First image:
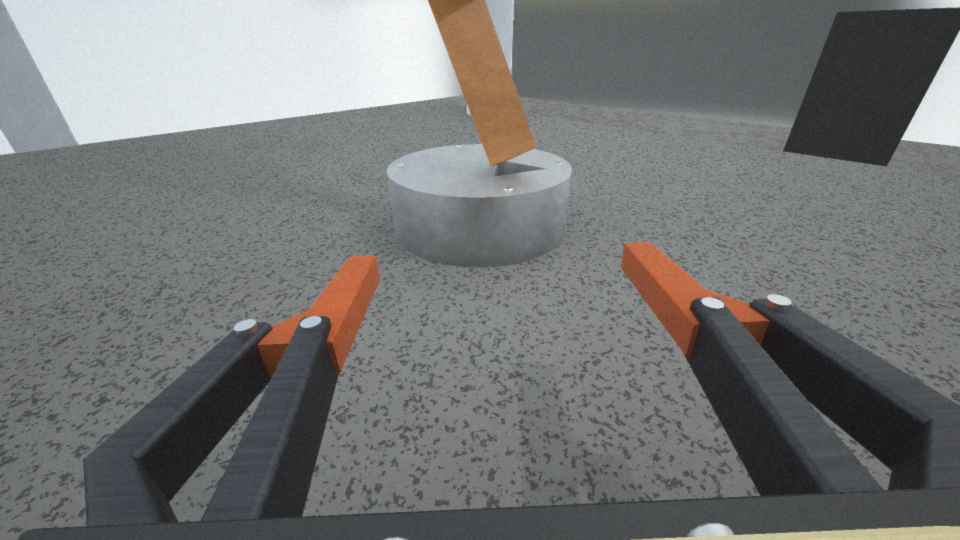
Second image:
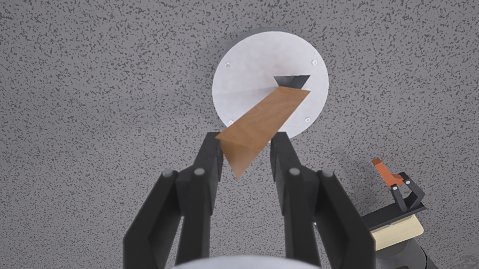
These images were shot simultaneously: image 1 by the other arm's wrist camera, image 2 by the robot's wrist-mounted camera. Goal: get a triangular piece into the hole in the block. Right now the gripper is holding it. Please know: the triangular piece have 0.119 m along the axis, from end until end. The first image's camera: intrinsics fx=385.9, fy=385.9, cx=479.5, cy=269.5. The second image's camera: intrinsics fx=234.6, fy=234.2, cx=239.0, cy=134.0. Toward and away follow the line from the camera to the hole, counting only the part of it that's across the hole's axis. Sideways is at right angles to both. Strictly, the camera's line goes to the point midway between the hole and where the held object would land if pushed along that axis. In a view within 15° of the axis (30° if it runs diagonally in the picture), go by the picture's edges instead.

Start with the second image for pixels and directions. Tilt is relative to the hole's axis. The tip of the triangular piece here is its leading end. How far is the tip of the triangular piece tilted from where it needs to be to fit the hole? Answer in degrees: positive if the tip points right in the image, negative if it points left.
+23°
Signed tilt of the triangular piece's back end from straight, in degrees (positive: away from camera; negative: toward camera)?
-17°
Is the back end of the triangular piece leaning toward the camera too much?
Yes
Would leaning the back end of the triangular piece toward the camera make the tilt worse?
Yes
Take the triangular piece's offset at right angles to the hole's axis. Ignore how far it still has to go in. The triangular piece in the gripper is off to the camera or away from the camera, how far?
Away from the camera, 9 mm.
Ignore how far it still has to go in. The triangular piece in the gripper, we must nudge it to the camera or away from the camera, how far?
To the camera, 9 mm.
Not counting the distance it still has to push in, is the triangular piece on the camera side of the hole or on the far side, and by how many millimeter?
On the far side, 9 mm.
